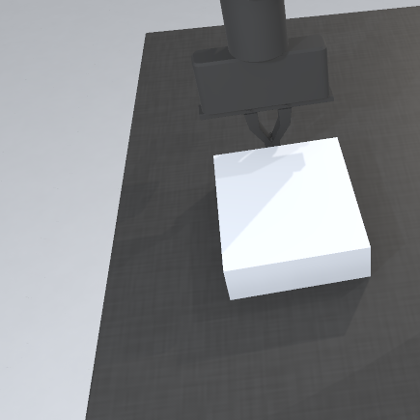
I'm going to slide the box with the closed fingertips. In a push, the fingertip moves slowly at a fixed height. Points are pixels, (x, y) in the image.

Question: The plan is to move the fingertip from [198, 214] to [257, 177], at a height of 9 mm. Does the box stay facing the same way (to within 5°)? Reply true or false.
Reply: false

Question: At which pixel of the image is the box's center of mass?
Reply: [287, 212]

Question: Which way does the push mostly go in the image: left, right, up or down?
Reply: right
